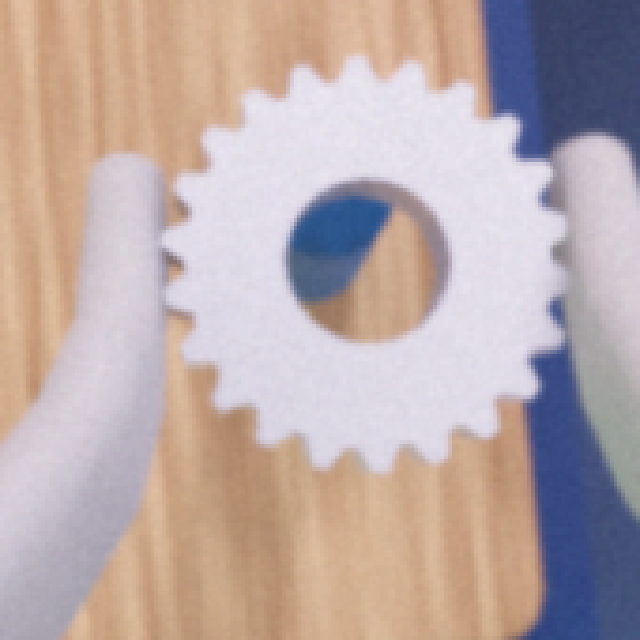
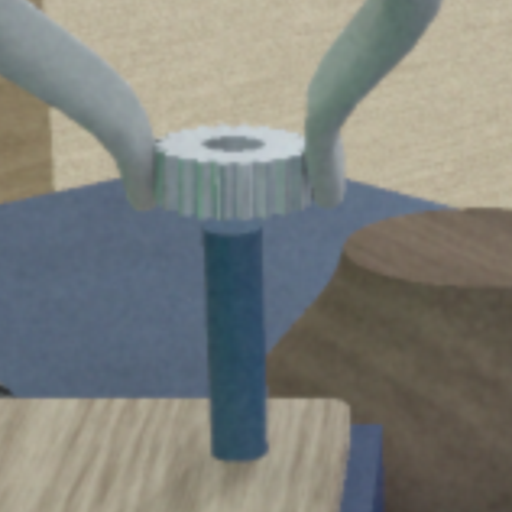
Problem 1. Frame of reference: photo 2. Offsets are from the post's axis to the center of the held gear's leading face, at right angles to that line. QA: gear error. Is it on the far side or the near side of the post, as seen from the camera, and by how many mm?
Near side, 8 mm
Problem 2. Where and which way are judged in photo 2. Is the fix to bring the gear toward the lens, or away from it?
Away from the lens, 8 mm.
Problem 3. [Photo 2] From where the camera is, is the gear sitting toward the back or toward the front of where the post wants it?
front
